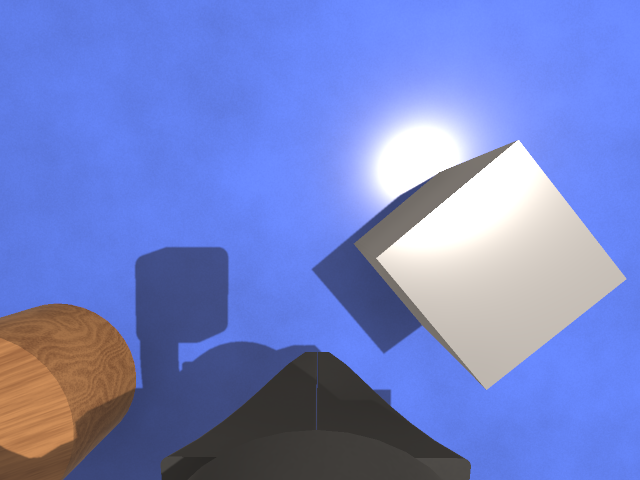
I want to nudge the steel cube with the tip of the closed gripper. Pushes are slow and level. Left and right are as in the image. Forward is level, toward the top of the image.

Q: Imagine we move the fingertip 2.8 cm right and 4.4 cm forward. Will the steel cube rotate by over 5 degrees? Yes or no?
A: Yes

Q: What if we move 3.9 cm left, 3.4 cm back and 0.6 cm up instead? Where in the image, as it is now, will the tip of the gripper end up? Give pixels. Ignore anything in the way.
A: (220, 449)
